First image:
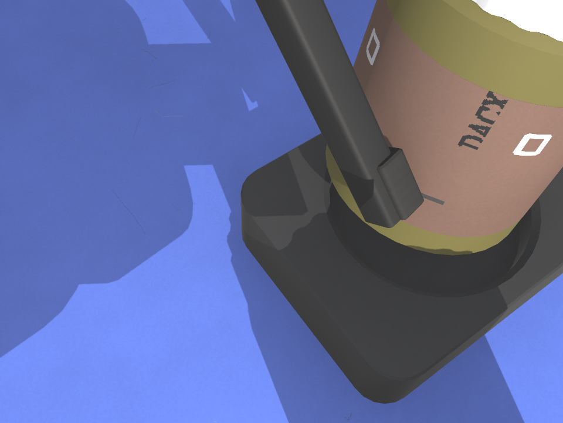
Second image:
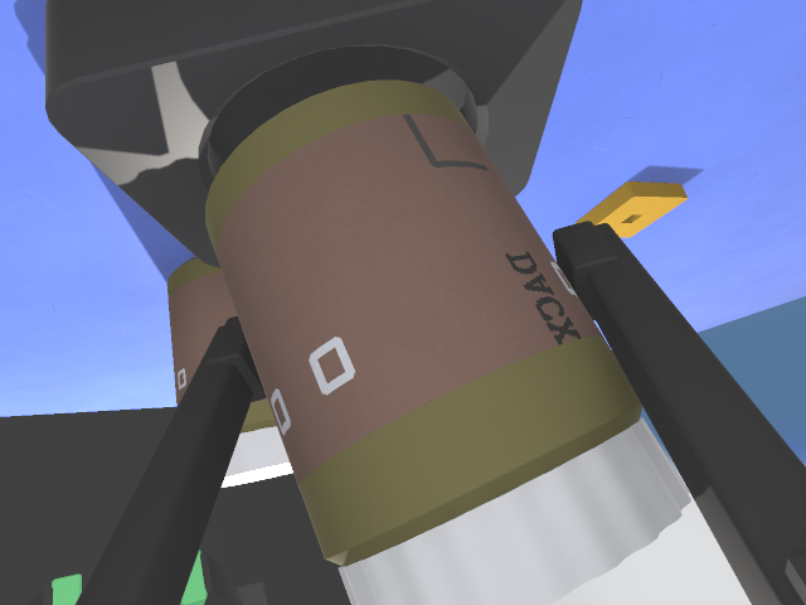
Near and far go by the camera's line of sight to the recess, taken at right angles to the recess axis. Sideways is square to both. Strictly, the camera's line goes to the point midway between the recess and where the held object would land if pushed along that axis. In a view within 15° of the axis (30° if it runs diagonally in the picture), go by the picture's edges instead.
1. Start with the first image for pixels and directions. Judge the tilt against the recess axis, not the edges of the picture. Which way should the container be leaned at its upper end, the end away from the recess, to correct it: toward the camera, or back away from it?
Toward the camera
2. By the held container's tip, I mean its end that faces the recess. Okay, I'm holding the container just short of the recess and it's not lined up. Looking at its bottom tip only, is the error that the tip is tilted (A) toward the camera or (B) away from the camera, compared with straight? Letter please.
A
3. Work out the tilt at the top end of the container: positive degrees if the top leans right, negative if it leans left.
+4°
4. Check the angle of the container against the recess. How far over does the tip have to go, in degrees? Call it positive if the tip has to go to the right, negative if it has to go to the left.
+4°
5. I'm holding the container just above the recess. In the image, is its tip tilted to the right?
No
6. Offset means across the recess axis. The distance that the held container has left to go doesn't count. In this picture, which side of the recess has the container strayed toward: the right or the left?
It has strayed toward the left.
